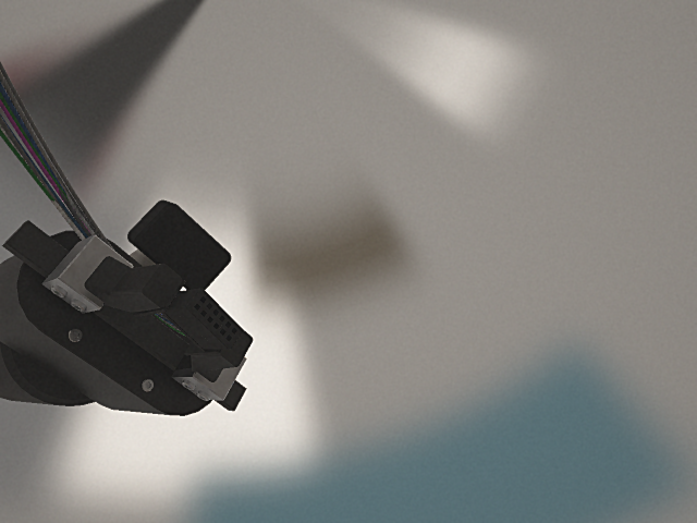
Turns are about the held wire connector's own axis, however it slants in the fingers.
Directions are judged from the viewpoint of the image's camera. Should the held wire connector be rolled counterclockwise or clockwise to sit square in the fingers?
counterclockwise
